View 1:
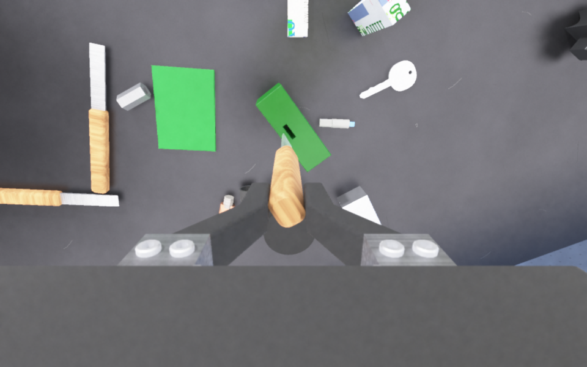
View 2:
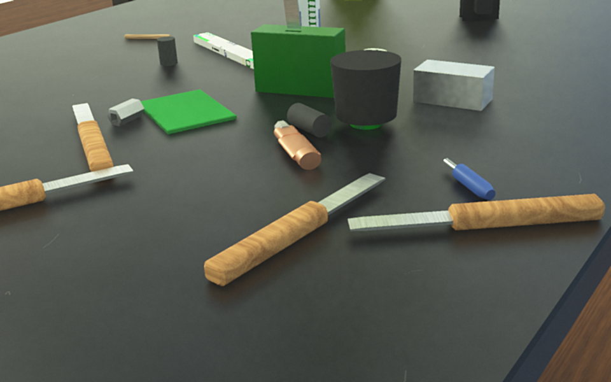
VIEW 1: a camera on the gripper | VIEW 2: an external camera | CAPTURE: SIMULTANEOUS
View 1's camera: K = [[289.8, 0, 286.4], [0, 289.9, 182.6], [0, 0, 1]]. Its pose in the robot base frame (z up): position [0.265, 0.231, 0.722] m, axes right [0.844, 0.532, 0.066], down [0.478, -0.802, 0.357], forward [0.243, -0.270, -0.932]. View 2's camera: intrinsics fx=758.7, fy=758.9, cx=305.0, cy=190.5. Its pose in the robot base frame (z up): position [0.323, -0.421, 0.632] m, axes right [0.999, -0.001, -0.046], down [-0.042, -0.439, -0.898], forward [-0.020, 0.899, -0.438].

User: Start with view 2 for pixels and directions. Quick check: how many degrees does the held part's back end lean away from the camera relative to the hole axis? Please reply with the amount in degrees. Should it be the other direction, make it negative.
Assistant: -1
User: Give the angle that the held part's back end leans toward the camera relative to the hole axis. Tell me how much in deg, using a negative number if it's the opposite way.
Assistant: 1
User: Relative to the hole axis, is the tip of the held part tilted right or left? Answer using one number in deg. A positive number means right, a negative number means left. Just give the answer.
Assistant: 4
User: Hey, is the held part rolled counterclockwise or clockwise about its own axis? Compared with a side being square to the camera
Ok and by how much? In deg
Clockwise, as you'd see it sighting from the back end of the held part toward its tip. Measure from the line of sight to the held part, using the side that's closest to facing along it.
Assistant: Unclear from this view: probably between 36 degrees clockwise and 5 degrees clockwise. I'd look again from closer, or from another side.
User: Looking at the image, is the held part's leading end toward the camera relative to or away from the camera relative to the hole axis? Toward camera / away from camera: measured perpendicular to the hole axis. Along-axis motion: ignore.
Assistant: Toward
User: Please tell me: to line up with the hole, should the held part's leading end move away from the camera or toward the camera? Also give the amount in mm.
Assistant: 6.2 mm away
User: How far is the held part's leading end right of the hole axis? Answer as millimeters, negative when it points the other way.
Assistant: 0.9
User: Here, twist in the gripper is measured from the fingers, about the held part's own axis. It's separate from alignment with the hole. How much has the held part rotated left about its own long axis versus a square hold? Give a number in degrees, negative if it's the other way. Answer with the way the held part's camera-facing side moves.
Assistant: -31
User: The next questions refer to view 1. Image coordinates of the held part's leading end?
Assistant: x=286, y=139
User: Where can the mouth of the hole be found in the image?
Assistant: x=289, y=132
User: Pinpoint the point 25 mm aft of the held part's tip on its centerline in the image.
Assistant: x=286, y=146
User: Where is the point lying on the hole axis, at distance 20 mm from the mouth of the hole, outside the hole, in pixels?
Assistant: x=291, y=136
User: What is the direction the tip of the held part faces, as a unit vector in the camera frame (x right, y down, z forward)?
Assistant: [0.00, -0.34, 0.94]
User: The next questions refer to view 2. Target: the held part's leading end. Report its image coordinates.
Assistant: x=294, y=28
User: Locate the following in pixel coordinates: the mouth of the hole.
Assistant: x=293, y=31
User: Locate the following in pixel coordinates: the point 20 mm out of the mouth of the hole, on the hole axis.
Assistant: x=291, y=6
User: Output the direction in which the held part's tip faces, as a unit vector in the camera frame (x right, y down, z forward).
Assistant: [0.11, 0.88, 0.45]
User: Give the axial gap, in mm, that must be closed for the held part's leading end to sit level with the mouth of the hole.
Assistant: 3.4 mm
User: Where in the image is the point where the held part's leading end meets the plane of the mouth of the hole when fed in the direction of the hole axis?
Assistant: x=294, y=32
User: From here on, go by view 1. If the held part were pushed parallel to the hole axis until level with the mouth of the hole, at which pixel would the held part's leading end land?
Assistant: x=286, y=138
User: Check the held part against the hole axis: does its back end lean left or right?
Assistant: Left
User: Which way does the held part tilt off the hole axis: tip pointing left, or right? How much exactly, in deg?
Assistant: 4 degrees right
